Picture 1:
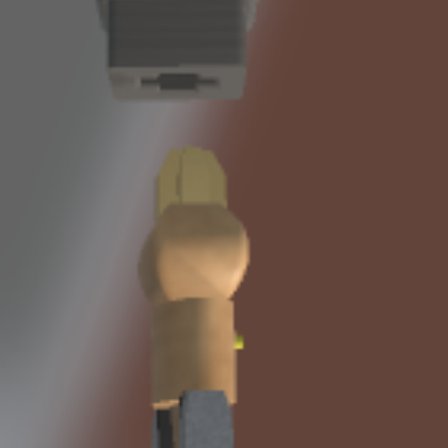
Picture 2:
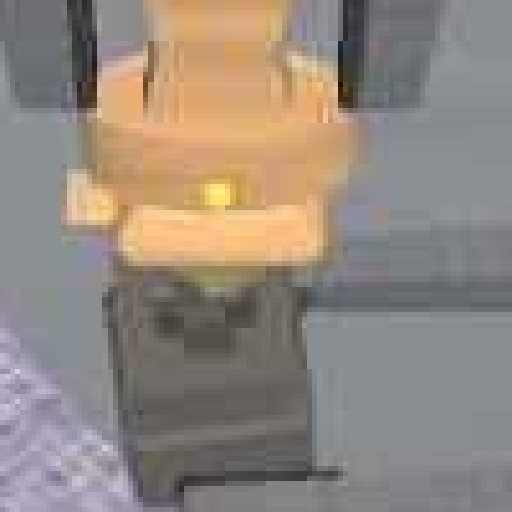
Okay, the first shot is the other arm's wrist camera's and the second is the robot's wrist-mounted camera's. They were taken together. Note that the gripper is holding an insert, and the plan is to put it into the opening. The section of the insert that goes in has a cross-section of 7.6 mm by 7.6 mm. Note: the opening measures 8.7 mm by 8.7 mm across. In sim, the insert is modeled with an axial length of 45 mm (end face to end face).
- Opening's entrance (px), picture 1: [177, 84]
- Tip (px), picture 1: [189, 151]
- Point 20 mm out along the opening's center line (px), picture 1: [179, 257]
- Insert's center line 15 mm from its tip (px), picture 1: [191, 283]
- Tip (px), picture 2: [219, 274]
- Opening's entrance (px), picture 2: [203, 308]
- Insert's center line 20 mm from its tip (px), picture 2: [218, 151]
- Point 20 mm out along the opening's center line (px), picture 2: [192, 195]
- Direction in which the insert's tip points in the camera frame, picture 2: [-0.03, 0.46, 0.89]
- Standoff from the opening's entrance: 8.2 mm
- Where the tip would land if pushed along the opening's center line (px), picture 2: [222, 318]
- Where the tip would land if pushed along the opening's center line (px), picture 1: [188, 80]
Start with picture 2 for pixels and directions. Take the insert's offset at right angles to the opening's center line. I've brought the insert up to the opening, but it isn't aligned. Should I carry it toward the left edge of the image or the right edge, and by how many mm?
The left edge, 1.6 mm
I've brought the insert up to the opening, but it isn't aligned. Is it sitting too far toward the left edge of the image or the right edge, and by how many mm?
The right edge, 1.6 mm
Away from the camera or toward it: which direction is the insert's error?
Toward the camera.
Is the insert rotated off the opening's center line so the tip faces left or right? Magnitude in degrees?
2° left
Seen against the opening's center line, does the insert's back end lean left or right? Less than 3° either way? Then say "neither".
neither
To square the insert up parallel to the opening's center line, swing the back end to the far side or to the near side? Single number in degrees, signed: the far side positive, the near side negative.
0
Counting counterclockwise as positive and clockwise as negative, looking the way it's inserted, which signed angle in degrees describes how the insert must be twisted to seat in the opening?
8°
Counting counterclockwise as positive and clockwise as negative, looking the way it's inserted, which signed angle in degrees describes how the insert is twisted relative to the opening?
-8°
